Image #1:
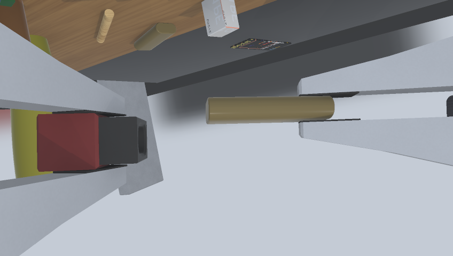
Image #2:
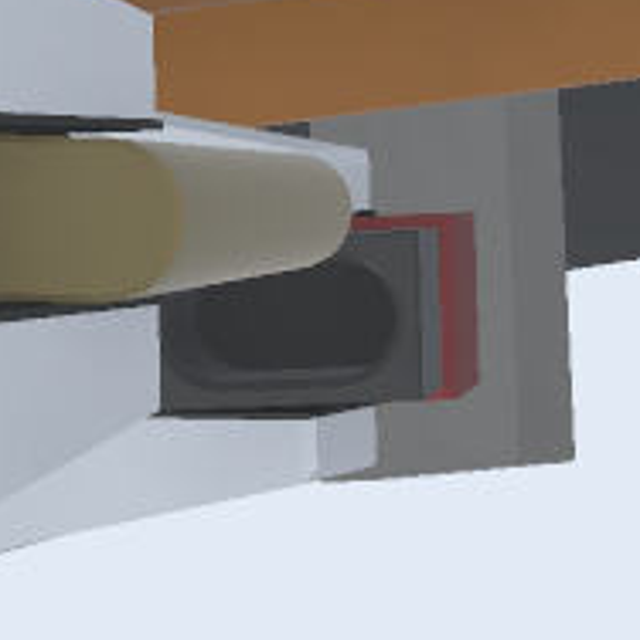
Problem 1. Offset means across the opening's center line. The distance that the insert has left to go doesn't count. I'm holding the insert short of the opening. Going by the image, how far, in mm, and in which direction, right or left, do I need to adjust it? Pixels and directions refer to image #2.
2.0 mm, left

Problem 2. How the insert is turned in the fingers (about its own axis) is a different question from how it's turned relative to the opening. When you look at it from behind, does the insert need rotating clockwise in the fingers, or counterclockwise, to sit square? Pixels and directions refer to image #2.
counterclockwise

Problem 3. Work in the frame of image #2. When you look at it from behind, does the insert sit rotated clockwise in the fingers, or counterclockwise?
clockwise

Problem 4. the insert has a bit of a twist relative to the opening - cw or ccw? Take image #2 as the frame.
cw

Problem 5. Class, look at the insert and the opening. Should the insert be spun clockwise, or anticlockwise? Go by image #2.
anticlockwise

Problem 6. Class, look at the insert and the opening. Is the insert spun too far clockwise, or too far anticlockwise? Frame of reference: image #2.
clockwise

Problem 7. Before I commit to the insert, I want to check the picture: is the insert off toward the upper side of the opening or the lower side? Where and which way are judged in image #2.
It's off toward the upper side in the picture.

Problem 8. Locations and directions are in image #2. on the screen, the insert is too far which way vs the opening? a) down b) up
b

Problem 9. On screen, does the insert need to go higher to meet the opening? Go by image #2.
No
